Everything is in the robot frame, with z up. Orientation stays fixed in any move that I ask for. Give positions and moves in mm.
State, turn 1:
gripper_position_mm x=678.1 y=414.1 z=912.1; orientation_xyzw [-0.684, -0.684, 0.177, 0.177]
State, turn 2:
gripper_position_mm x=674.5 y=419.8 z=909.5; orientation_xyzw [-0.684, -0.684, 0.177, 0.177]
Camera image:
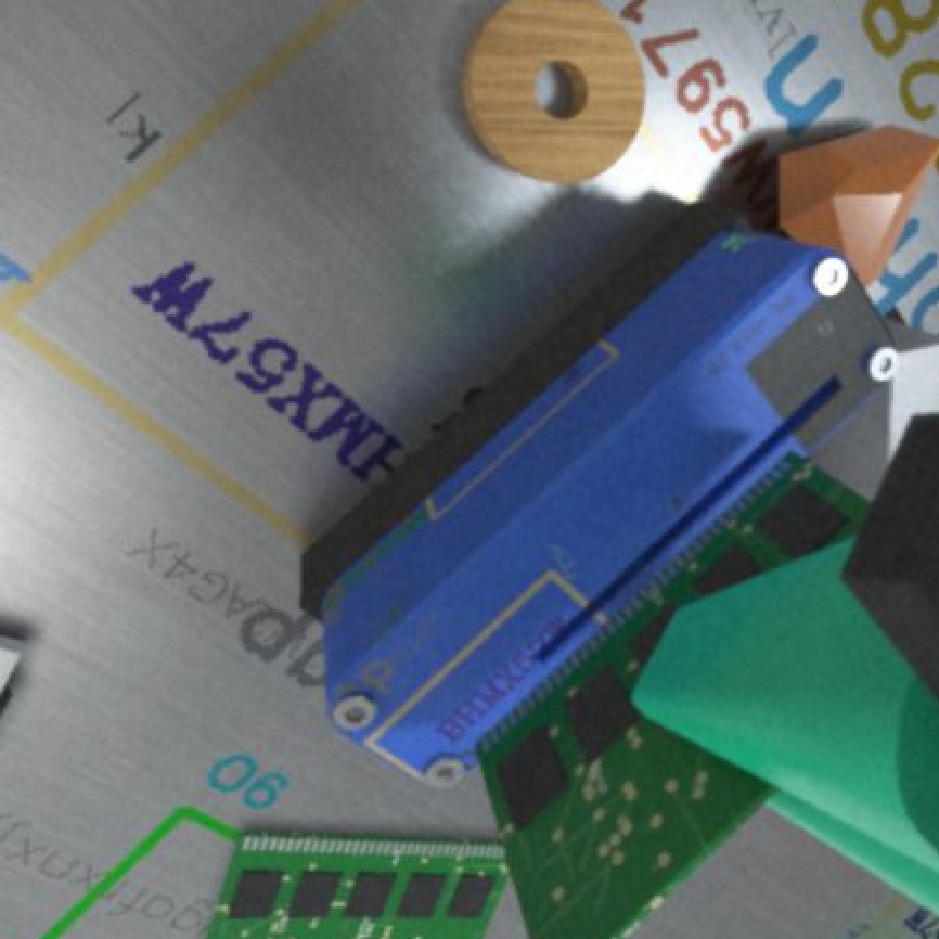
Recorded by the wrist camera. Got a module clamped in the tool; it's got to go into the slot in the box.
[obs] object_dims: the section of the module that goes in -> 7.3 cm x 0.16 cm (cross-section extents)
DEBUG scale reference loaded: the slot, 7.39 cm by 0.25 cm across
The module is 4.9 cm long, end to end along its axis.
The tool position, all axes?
x=674.5 y=419.8 z=909.5
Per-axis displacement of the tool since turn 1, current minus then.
x=-3.6 y=5.7 z=-2.6
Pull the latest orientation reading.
[-0.684, -0.684, 0.177, 0.177]
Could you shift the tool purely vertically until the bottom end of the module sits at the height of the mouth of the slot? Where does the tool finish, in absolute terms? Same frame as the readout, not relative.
x=674.5 y=419.8 z=901.2
